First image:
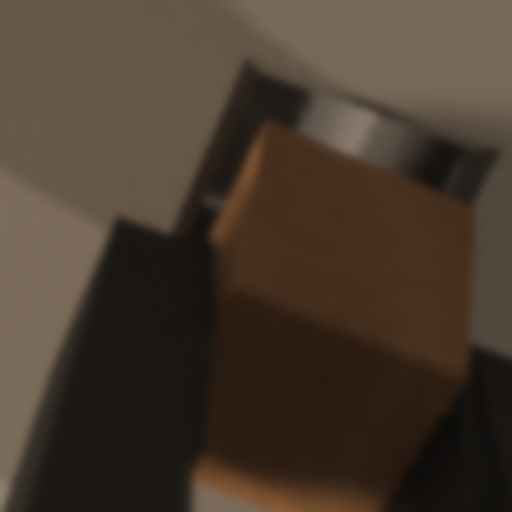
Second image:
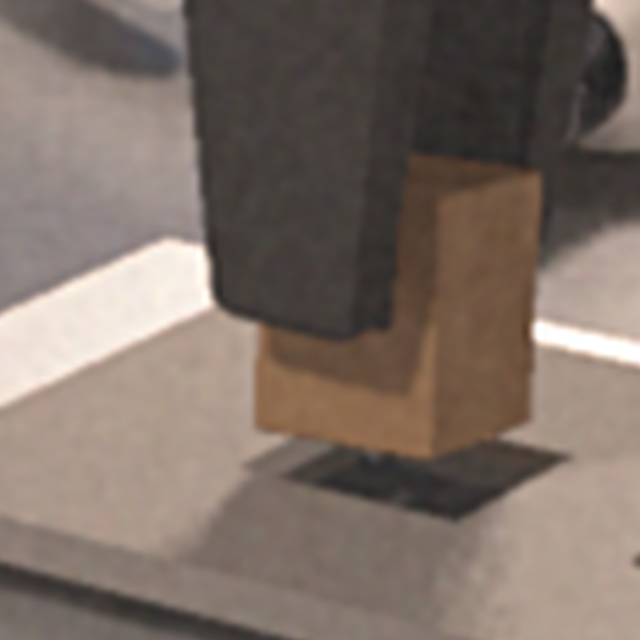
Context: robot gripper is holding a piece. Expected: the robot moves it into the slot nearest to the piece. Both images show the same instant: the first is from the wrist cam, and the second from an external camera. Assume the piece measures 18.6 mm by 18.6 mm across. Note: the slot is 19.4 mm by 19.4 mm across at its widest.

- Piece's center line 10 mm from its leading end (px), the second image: (396, 322)
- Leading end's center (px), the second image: (392, 428)
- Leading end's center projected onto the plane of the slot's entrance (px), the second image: (390, 461)
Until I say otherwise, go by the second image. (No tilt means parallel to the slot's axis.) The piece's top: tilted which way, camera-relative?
Away from the camera.
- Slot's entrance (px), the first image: (323, 214)
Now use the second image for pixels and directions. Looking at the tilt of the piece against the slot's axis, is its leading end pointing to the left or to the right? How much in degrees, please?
Right, 2°
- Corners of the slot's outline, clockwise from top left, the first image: (258, 80), (474, 158), (383, 338), (177, 269)
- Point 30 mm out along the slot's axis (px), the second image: (424, 149)
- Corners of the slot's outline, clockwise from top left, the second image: (261, 466), (365, 412), (549, 456), (448, 513)
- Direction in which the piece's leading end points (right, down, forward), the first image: [0.07, -0.62, 0.78]
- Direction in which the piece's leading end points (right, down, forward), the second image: [0.00, 0.98, 0.19]
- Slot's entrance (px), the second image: (406, 461)
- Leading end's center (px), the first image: (327, 247)
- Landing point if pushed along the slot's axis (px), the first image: (326, 228)
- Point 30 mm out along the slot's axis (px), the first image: (329, 422)
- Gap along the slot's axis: 3.2 mm
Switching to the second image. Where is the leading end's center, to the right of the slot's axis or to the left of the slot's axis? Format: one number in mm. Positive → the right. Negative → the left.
-1.4
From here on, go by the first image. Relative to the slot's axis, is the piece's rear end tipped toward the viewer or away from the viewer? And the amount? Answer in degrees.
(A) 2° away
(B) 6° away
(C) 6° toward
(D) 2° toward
A
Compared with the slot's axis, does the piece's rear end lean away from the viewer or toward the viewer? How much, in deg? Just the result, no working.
Away, 2°
